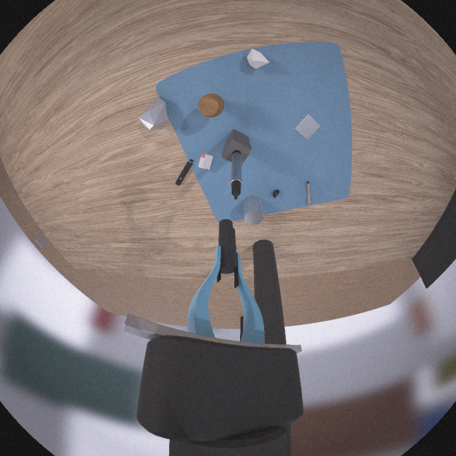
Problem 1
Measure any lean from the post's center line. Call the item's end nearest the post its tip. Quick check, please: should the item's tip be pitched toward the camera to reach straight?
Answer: No
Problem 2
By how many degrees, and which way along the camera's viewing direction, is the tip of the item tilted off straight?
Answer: 7° toward the camera
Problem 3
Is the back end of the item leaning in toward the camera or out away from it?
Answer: away
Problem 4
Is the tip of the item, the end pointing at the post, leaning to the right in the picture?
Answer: No
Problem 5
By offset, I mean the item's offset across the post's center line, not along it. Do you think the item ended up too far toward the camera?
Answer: No
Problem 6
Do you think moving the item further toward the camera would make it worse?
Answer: No
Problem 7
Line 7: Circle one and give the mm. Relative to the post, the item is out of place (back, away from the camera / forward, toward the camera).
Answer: Back, away from the camera, 26.1 mm
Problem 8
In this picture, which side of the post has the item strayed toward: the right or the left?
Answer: It has strayed toward the left.
